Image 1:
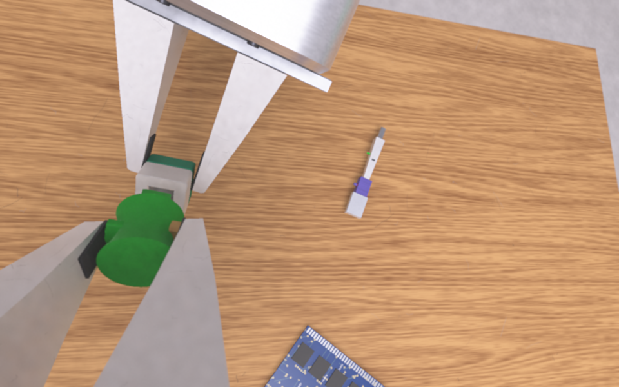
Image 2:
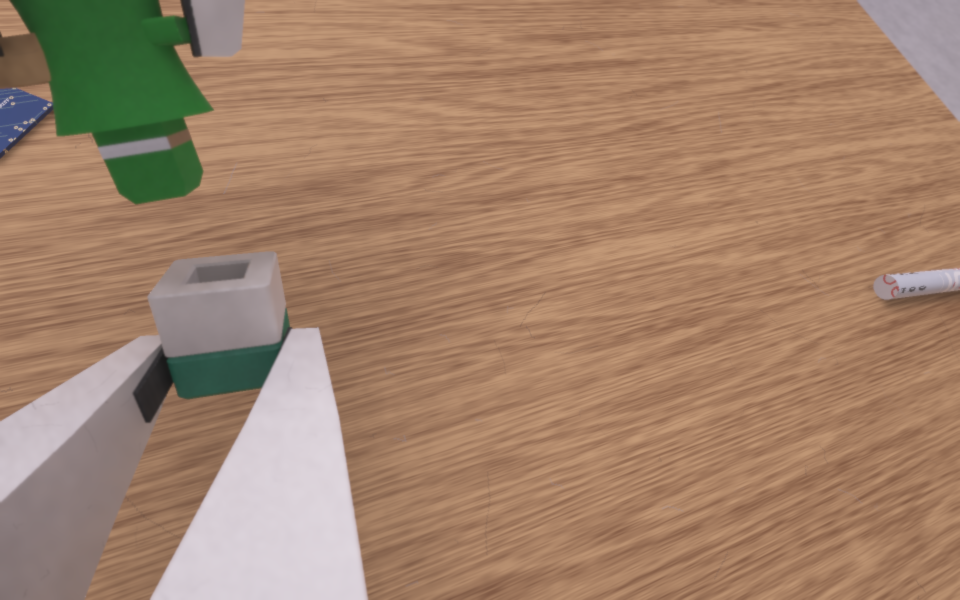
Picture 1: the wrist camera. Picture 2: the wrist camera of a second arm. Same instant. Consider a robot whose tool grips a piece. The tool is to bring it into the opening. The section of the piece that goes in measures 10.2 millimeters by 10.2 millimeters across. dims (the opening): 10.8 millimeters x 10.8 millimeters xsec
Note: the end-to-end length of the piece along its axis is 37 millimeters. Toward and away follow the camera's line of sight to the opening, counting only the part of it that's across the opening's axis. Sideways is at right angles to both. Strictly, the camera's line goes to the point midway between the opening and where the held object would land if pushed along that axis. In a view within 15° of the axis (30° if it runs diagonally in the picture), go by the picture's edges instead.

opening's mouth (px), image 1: (160, 199)
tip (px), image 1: (155, 199)
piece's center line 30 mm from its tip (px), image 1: (143, 249)
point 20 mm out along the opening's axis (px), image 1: (147, 224)
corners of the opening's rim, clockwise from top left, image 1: (148, 186), (173, 191), (171, 210), (147, 206)
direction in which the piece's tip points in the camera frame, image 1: [-0.24, -0.53, 0.81]
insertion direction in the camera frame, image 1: [-0.12, -0.51, 0.85]
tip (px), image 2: (169, 194)
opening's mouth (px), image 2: (218, 271)
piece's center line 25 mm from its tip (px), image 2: (101, 31)
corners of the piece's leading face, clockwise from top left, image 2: (135, 204), (154, 193), (199, 185), (185, 196)
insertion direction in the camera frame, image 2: [0.01, 0.91, 0.42]
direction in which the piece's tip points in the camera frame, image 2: [0.13, 0.88, 0.45]
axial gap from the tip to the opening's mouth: 18.7 mm
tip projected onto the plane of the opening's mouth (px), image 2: (195, 294)
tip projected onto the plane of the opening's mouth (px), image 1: (167, 177)
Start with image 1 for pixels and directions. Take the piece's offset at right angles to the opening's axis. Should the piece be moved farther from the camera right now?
Yes
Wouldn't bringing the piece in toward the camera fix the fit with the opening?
No
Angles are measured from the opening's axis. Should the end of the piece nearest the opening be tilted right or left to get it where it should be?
right
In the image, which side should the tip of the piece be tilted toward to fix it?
Right
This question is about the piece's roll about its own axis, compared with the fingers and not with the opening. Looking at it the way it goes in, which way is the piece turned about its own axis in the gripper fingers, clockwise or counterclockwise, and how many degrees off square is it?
20° clockwise
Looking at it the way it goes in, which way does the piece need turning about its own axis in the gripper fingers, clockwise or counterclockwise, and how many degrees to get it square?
20° counterclockwise
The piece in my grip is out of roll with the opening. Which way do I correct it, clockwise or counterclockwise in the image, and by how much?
Counterclockwise, by 6°.
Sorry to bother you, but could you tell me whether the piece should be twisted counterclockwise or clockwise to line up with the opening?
Counterclockwise
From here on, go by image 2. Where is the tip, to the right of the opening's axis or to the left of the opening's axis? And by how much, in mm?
left, 4.9 mm
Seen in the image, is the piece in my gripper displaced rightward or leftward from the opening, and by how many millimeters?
Leftward, 4.9 mm
